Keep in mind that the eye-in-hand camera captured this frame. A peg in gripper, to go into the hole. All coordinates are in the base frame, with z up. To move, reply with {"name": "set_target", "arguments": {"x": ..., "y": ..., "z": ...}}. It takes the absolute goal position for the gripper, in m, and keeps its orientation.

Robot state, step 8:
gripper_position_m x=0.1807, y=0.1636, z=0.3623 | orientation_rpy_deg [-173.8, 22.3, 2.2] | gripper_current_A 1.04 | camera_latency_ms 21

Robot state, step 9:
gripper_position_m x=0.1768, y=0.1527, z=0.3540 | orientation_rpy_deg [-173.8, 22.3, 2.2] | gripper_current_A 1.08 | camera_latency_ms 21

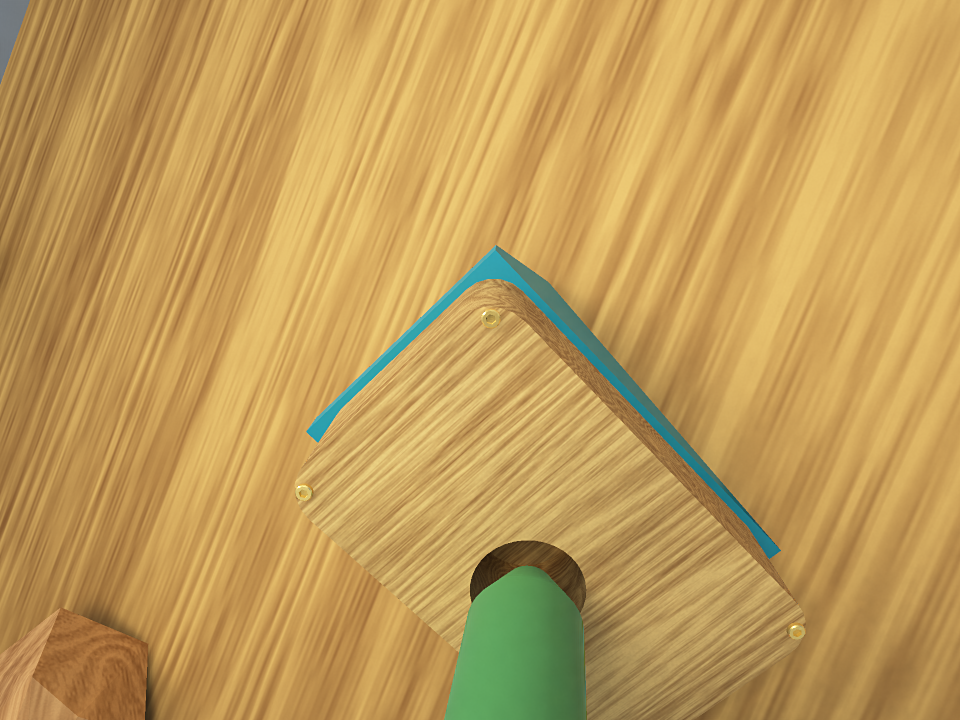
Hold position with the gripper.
{"name": "set_target", "arguments": {"x": 0.1768, "y": 0.1527, "z": 0.3540}}
